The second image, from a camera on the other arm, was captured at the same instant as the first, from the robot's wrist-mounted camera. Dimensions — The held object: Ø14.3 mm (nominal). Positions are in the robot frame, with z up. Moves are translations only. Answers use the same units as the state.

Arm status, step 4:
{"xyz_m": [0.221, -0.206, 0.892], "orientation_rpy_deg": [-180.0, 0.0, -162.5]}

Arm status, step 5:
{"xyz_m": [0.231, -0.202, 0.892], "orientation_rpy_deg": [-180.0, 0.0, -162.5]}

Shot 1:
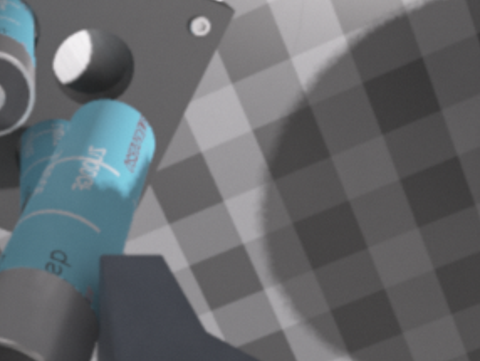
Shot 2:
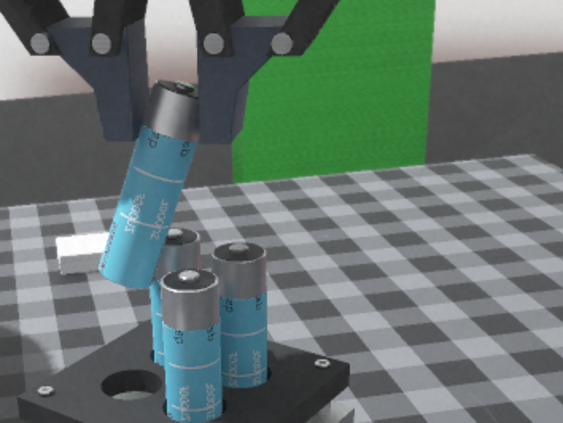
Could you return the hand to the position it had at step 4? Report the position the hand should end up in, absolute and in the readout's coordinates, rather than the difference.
[0.221, -0.206, 0.892]
